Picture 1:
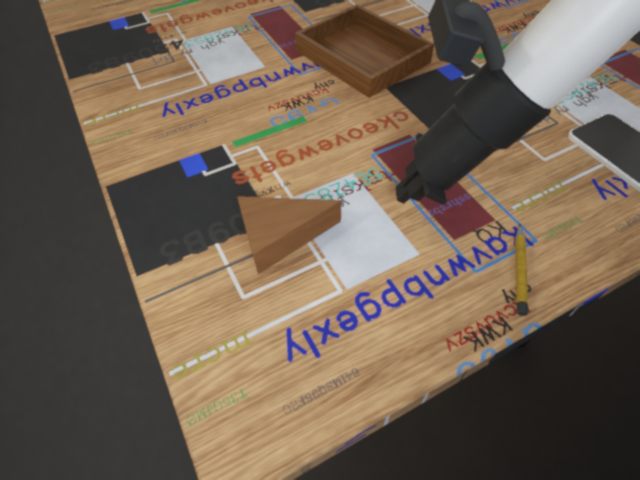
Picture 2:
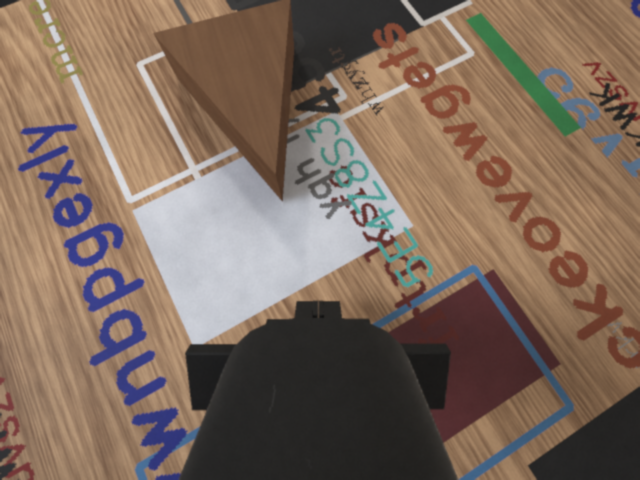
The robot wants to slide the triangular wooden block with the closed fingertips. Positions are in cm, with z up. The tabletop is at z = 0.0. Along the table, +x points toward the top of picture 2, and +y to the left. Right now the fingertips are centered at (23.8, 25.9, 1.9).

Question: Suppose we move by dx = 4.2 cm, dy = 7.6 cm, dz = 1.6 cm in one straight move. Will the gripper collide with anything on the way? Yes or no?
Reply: No
